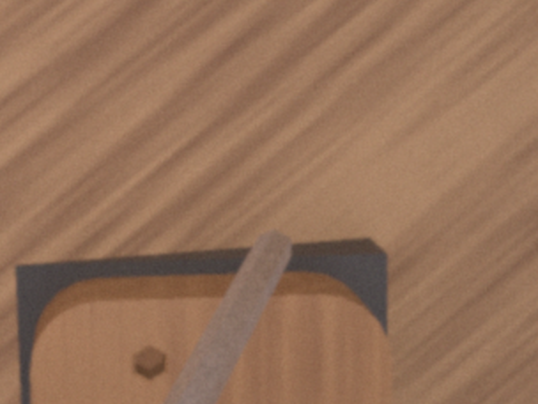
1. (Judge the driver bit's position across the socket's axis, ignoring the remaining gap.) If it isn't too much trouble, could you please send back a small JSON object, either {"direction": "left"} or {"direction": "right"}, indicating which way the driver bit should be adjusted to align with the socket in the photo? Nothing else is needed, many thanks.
{"direction": "left"}
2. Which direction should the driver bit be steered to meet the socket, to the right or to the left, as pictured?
It should be steered to the left.
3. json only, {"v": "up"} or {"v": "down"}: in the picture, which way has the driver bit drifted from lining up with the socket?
{"v": "up"}
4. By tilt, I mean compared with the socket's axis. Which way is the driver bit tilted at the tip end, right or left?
Right
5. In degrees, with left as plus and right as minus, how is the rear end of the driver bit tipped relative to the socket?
+21°
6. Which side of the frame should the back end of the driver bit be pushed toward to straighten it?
Right
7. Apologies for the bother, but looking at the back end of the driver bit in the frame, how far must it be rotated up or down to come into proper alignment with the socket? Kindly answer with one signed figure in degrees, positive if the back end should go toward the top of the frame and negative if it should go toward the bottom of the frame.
+15°
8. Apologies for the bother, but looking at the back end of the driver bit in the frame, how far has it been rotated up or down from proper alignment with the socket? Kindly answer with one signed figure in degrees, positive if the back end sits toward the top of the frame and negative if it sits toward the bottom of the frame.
-15°
